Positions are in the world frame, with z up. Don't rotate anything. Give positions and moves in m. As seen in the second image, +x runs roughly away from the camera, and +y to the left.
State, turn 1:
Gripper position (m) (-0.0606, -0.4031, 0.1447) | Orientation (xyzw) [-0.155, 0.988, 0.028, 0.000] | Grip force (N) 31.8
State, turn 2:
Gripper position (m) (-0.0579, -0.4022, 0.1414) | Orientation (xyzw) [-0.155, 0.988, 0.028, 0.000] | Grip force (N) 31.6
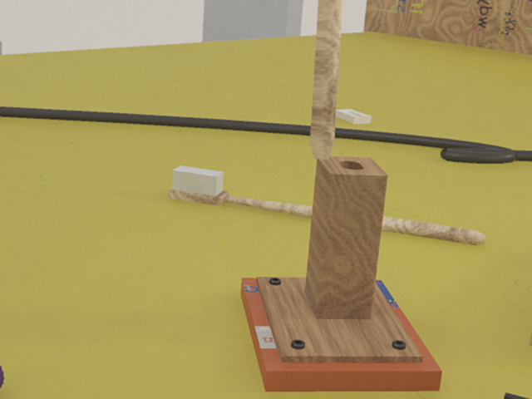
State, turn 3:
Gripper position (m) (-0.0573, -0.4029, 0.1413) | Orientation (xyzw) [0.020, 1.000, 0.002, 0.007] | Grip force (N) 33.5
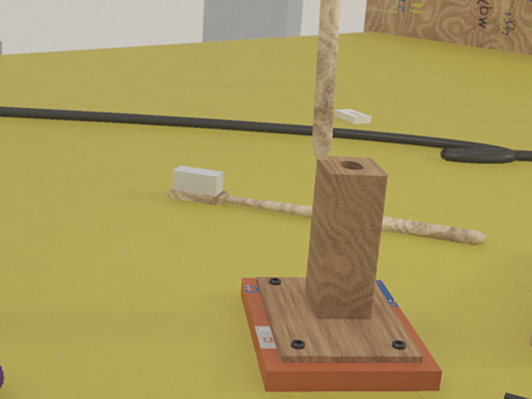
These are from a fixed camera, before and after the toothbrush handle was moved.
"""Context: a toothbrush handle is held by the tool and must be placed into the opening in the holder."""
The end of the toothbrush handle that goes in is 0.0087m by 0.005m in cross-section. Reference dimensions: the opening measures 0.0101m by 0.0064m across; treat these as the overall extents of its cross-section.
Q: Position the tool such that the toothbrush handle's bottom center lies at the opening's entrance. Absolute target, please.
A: (-0.0534, -0.4121, 0.1391)
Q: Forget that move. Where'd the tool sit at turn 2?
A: (-0.0579, -0.4022, 0.1414)
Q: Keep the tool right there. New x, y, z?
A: (-0.0573, -0.4029, 0.1413)
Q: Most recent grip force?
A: 33.5 N
